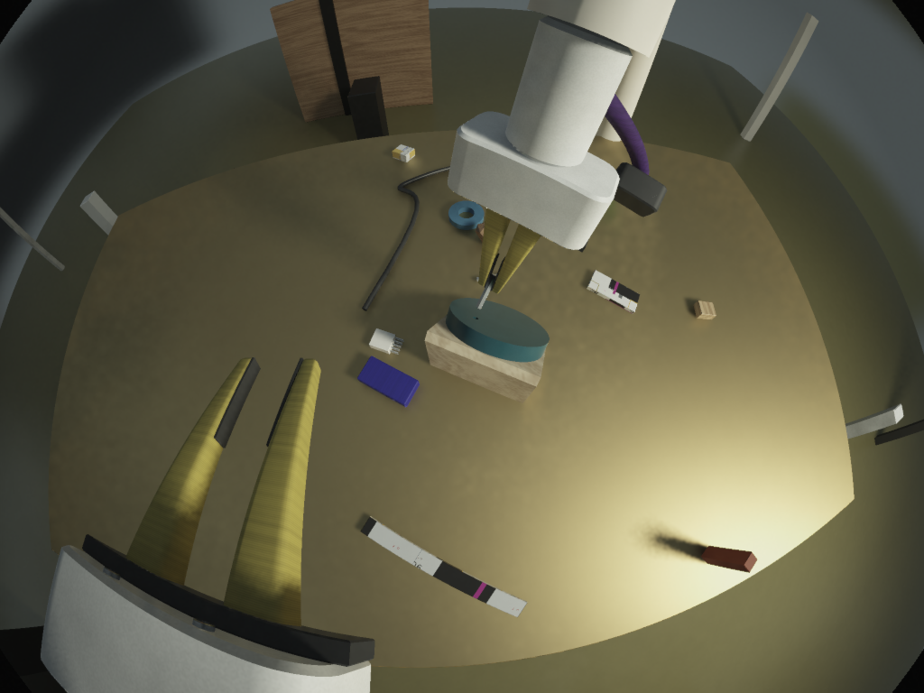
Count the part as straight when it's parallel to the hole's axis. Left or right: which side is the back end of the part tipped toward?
Right
